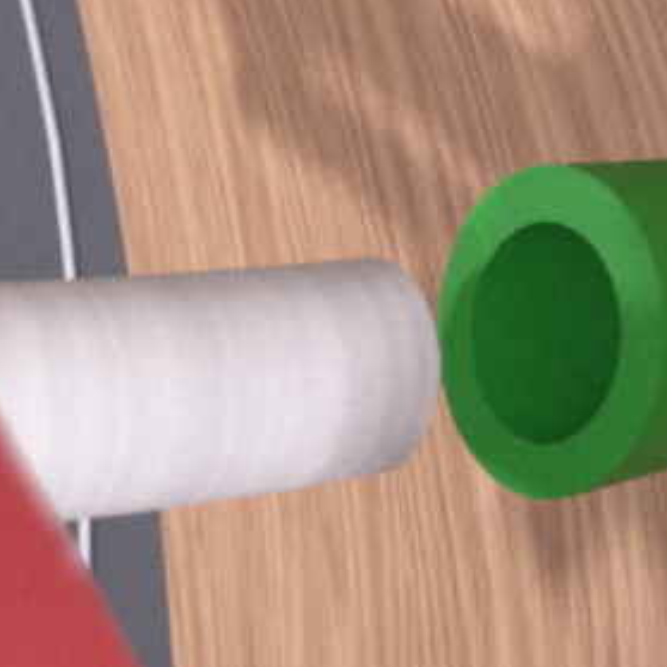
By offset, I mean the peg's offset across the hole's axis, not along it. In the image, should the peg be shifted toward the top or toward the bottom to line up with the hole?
Toward the top
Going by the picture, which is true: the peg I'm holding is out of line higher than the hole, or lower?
lower
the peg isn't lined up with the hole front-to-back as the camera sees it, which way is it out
back, away from the camera
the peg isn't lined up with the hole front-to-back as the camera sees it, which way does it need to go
forward, toward the camera
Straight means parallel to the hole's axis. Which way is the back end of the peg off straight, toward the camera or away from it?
Away from the camera, by 2°.
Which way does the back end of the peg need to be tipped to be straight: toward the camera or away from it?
The back end needs to be tipped toward the camera.
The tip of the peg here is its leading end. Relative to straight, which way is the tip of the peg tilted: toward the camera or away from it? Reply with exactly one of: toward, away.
toward
